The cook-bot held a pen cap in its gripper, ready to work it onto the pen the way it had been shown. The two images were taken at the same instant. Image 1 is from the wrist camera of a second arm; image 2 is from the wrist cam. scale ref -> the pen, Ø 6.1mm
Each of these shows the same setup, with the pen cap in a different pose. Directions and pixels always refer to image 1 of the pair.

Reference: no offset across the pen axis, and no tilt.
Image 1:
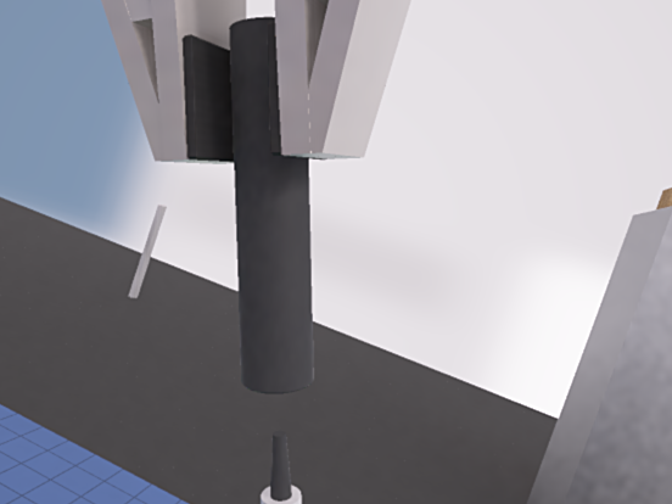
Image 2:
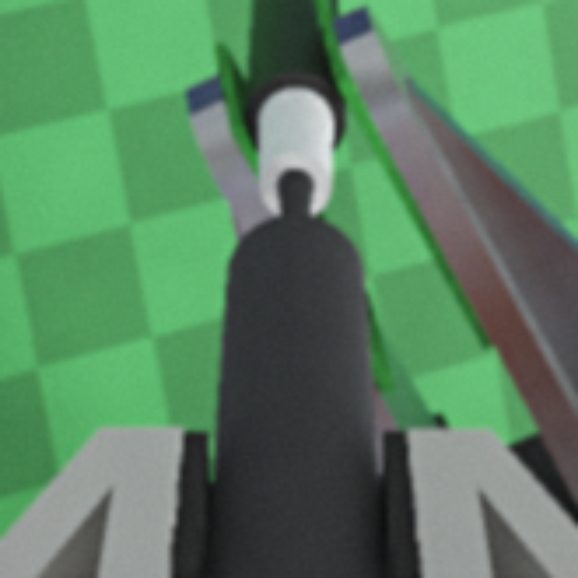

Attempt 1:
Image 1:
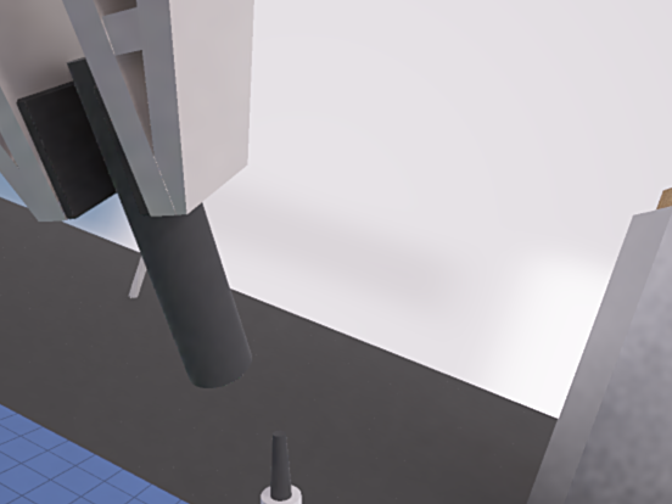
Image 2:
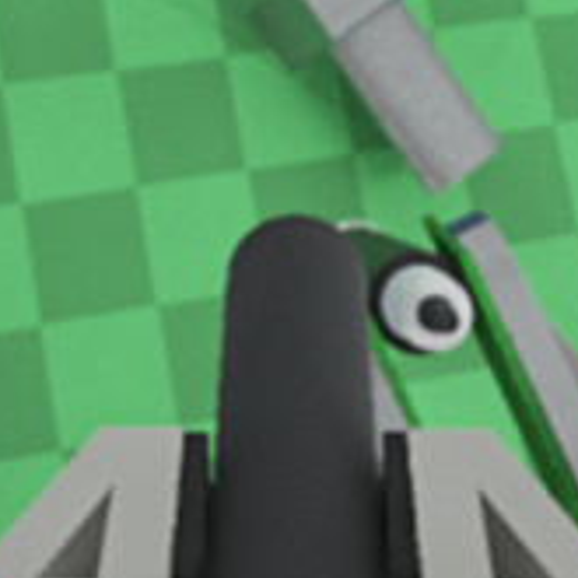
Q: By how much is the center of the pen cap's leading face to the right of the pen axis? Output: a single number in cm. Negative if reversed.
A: -0.79

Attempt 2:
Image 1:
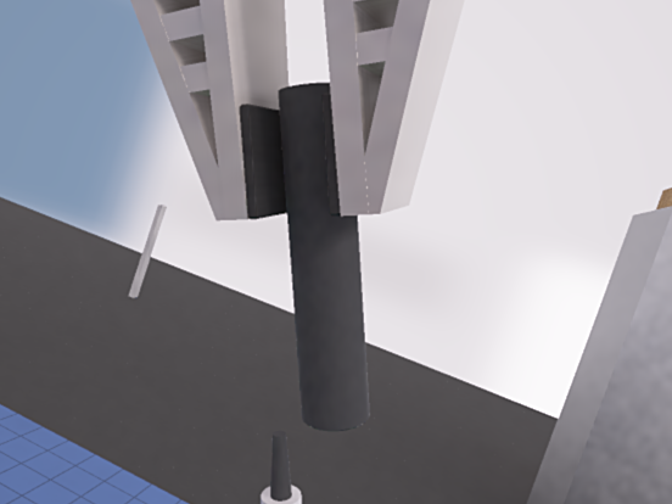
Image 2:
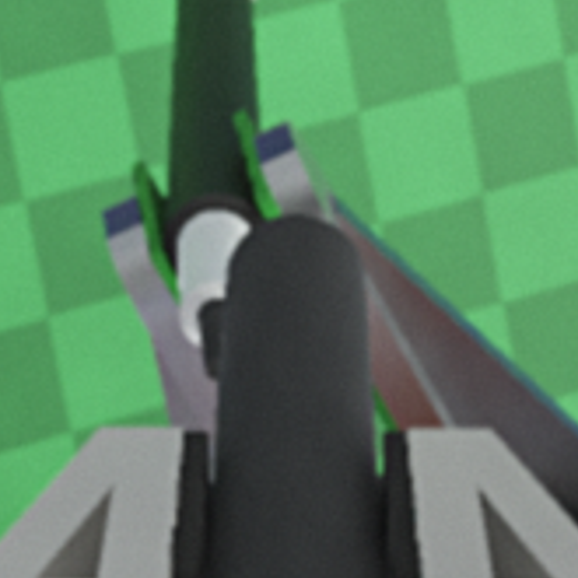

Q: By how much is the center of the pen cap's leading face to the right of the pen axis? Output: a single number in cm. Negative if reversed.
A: 0.79
